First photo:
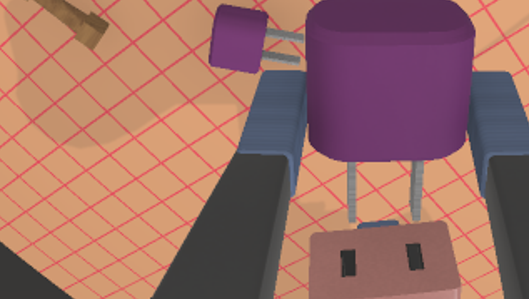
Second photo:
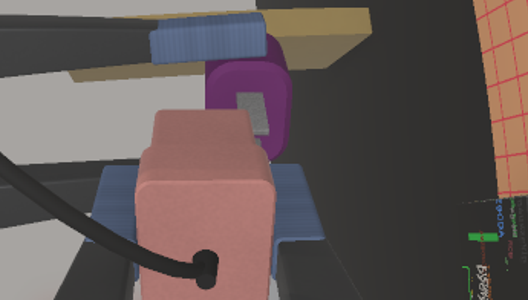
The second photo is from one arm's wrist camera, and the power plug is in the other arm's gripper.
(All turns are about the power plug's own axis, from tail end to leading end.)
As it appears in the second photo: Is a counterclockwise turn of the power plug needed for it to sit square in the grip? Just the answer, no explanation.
yes
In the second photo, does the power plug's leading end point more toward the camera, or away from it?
toward
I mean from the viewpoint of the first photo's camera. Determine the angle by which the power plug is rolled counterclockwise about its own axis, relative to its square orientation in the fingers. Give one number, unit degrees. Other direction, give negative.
4
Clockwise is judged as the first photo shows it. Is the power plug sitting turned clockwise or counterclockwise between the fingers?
counterclockwise
